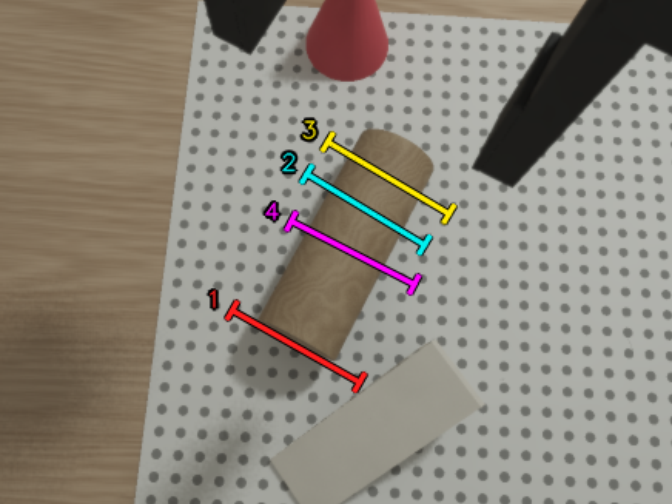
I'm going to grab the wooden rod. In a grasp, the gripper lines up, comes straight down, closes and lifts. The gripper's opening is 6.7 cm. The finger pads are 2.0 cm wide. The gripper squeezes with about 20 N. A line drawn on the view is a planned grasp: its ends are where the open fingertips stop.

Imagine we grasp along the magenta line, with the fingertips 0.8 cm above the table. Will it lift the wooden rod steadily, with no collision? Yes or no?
Yes
